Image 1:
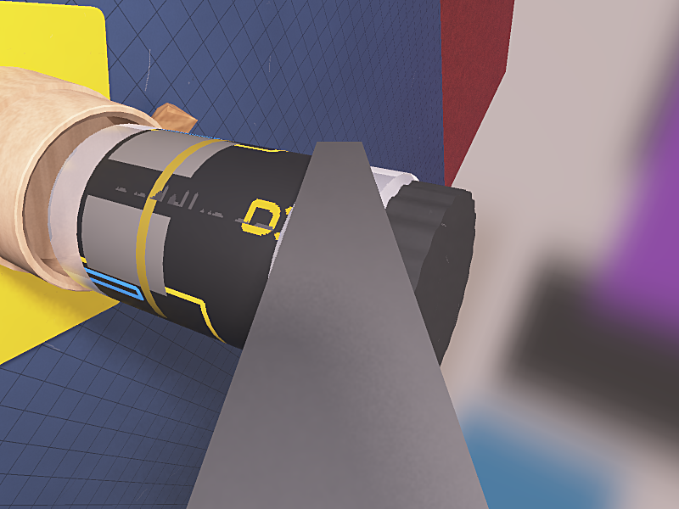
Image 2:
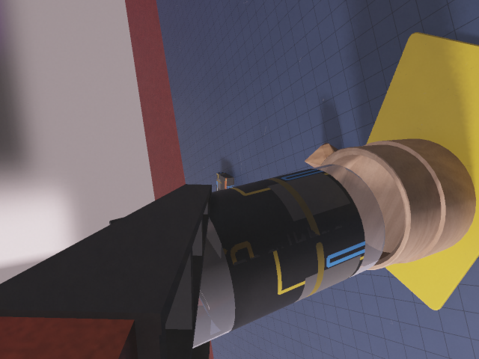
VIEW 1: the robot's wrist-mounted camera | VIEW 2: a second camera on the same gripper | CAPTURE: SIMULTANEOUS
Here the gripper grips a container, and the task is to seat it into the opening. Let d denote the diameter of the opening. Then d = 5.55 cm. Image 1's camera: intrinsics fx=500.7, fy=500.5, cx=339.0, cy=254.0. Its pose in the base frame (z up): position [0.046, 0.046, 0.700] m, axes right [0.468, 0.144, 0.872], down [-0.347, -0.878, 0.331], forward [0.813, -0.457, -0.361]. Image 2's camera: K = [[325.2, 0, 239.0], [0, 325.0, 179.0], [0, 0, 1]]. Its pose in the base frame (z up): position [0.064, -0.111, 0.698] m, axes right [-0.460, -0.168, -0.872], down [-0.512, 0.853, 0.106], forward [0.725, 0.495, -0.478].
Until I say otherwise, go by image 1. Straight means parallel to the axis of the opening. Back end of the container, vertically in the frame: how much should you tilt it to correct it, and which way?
5°, down
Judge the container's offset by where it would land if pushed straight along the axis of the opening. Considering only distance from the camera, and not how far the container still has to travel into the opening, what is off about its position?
It is too close to the camera
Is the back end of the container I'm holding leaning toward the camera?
Yes.
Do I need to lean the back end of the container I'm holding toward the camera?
No.
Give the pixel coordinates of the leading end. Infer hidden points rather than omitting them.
(125, 209)
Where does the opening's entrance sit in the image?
(111, 202)
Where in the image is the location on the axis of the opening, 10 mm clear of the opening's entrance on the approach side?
(133, 211)
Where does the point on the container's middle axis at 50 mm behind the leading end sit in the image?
(252, 245)
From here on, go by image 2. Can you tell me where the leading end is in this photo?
(341, 216)
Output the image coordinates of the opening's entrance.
(352, 208)
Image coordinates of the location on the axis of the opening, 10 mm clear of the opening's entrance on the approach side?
(338, 211)
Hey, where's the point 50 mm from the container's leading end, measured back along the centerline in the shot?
(255, 245)
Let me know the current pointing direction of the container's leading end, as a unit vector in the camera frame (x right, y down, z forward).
[0.88, -0.20, 0.43]
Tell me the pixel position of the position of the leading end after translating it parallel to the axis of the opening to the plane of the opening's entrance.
(355, 213)
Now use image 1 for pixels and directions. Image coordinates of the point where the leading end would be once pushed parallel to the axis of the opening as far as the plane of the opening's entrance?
(104, 200)
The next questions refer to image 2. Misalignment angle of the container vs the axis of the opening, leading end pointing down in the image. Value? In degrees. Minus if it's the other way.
-5
